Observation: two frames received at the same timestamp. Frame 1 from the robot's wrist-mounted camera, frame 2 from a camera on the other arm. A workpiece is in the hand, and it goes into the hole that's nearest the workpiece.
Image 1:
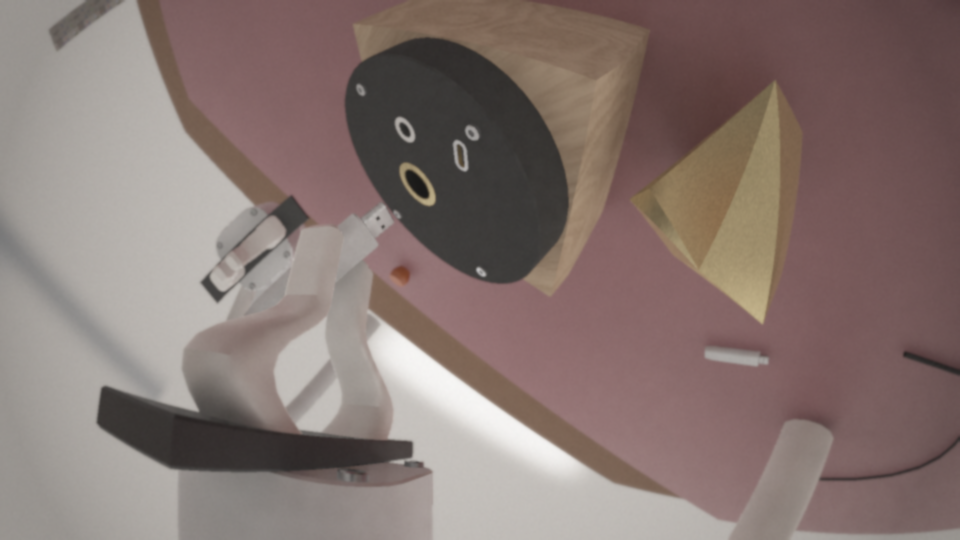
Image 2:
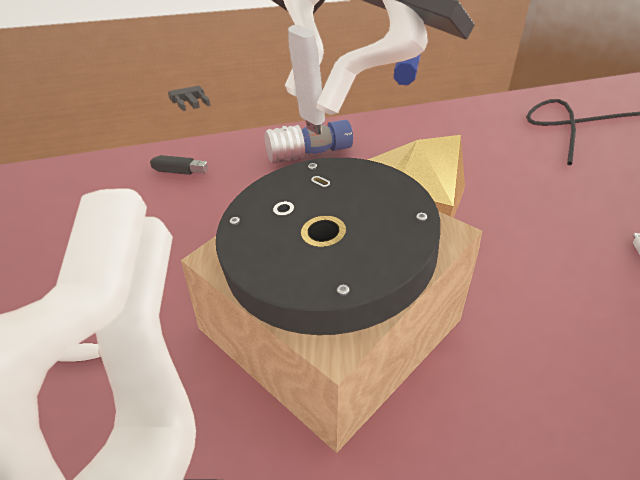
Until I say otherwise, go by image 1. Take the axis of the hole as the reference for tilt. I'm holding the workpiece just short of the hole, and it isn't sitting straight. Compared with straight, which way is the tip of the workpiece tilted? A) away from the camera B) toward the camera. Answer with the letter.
B
